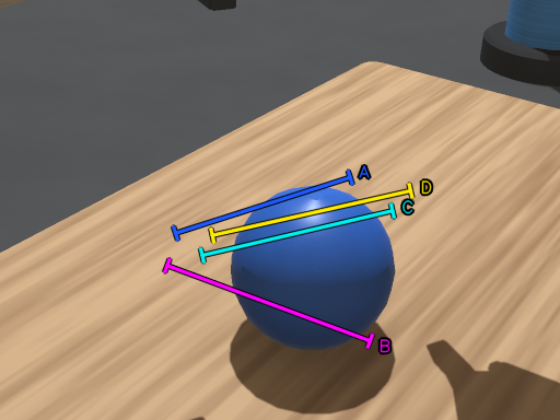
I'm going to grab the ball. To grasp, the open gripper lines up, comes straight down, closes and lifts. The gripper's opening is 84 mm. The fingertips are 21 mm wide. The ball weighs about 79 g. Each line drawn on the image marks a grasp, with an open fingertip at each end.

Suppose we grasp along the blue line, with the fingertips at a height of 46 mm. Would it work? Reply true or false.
false
